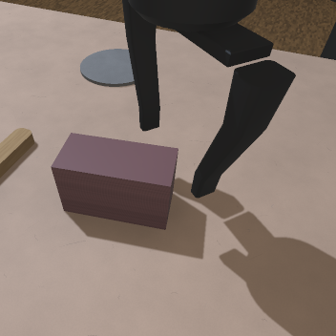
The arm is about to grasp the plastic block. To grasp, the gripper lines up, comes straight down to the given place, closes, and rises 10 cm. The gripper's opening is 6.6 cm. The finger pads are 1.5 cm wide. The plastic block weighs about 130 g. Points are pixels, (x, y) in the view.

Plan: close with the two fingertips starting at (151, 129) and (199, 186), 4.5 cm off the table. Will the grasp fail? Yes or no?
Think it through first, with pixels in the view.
Way in: clear.
The fingers overlap it by 0.4 cm from their tips.
They meet a corner or a slope.
That's too steep for friction to hold.
Answer: Yes
